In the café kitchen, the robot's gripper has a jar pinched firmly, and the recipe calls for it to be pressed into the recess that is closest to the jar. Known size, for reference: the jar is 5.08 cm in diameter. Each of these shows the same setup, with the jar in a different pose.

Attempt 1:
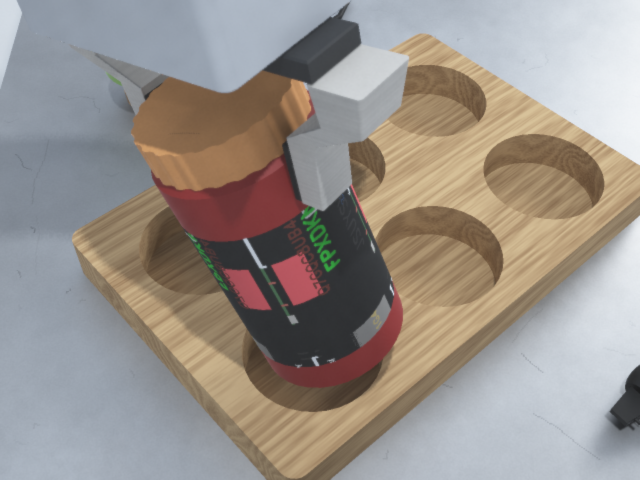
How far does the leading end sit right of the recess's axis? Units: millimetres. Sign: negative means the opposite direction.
7.8
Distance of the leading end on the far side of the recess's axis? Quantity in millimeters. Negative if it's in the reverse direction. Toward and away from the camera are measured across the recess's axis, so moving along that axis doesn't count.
-3.3
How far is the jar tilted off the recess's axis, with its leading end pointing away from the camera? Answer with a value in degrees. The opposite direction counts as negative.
-6.6

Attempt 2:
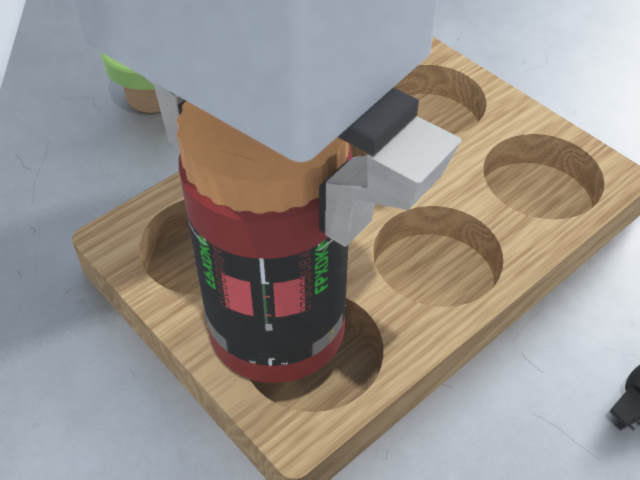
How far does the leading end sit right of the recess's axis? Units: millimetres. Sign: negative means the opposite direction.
-12.9
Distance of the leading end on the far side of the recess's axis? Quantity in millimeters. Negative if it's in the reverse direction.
10.0
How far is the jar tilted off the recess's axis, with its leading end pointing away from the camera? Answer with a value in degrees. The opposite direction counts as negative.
0.0
